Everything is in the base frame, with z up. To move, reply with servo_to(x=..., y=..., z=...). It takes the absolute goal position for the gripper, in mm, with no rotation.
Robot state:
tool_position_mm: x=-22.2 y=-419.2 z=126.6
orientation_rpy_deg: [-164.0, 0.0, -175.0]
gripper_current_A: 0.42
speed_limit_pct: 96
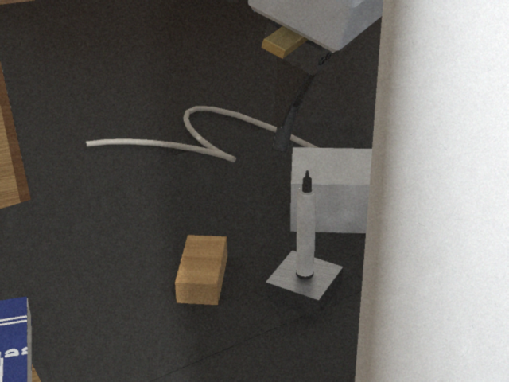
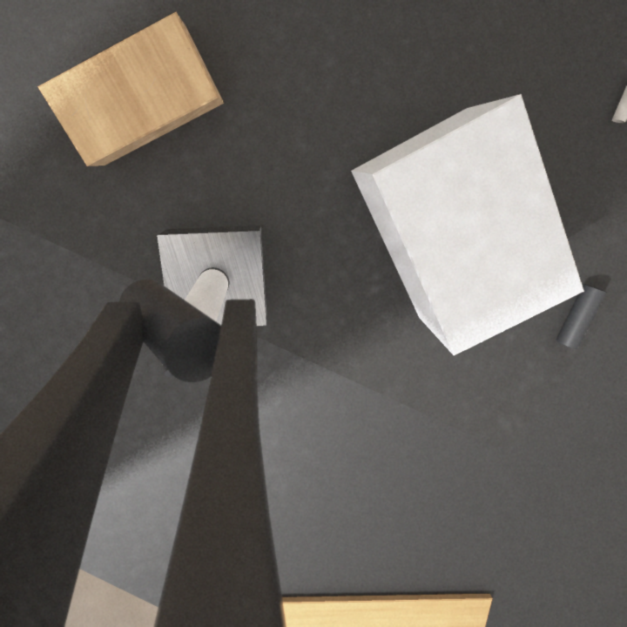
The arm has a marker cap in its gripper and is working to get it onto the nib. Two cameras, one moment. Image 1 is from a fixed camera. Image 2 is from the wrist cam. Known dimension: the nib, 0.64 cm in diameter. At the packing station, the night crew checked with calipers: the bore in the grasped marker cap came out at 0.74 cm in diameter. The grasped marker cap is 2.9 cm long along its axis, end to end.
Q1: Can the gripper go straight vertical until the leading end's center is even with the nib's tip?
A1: servo_to(x=-22.2, y=-419.2, z=116.9)
